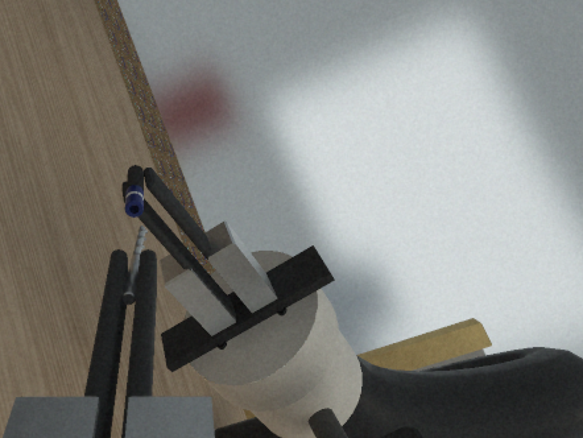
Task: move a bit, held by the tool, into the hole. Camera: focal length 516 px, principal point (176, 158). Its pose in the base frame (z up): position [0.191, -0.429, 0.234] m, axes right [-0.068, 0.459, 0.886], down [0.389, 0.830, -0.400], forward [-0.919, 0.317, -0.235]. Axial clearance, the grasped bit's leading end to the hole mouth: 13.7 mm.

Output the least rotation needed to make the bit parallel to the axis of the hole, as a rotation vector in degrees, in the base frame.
[-2, 2, 12]
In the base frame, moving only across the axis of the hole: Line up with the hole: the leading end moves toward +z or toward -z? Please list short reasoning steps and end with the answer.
Move to the right ≈ -3.4 mm, along [-0.13, 0.50, 0.86]
Move further from the camera ≈ -0.8 mm, along [0.05, 0.87, -0.50]
z: -3.4 × 0.86 + -0.8 × -0.5 = -2.5 mm
Answer: -z
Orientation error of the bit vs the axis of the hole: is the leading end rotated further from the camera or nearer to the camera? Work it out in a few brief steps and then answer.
Leading end at (143, 229)
50 mm back along its center line: (130, 288)
If it were straight, that would be at (143, 325)
The difference has a component of 34.1 px nearer to the camera
At about 3.42 px/mm, that's 34.1 / 3.42 = 10.0 mm
Its tail end leans asin(10.0 / 50) = 12° that way, so its leading end points further from the camera
Answer: Further
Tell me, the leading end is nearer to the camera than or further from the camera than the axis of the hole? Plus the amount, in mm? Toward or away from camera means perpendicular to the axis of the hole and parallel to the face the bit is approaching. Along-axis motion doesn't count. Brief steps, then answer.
Leading end at (143, 229), hole at (134, 209)
Gap along the axis ≈ 13.7 mm
Pushed straight in, it lands at (143, 211)
Its miss has a component of 2.1 px further from the camera
Scale that way ≈ 2.49 px/mm
Offset = 2.1 / 2.49 = 0.8 mm
Answer: Further, 0.8 mm
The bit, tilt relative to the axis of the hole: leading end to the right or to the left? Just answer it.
Right
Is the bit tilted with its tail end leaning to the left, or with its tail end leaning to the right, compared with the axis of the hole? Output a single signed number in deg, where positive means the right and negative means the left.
-4
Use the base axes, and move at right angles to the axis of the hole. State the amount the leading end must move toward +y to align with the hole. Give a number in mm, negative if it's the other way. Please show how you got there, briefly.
Move to the right ≈ -3.4 mm, along [-0.13, 0.50, 0.86]
Move further from the camera ≈ -0.8 mm, along [0.05, 0.87, -0.50]
y: -3.4 × 0.5 + -0.8 × 0.87 = -2.4 mm
Answer: -2.4
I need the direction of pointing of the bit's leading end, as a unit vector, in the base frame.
[-0.97, 0.19, -0.17]
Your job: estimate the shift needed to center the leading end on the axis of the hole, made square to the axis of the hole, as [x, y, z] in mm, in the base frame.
[0.4, -2.4, -2.5]
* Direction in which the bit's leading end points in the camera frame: [0.00, -0.15, 0.99]
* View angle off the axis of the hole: 26°
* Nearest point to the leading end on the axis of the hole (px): (133, 227)
